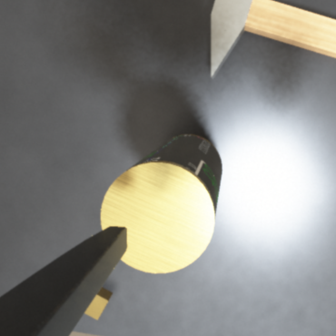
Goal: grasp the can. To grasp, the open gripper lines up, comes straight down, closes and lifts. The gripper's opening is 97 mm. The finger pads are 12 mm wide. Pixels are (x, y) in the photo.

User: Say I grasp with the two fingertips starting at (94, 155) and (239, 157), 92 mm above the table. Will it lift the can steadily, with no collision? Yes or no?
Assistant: No
